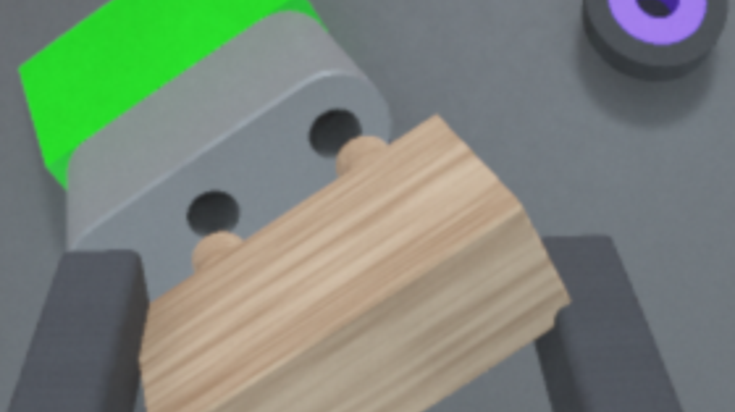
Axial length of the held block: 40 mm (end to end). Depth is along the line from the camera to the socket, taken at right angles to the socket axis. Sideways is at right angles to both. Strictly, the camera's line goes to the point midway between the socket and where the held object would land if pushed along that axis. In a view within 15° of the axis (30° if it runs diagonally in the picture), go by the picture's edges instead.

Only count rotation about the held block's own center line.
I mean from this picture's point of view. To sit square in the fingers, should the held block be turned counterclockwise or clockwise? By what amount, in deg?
Clockwise, 28.7 deg

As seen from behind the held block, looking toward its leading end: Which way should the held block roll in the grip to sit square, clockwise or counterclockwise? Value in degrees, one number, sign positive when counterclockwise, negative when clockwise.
-28.7

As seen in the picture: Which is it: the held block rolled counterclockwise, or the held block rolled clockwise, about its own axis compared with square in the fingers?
Counterclockwise

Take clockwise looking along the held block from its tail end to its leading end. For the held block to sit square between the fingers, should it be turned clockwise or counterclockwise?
Clockwise
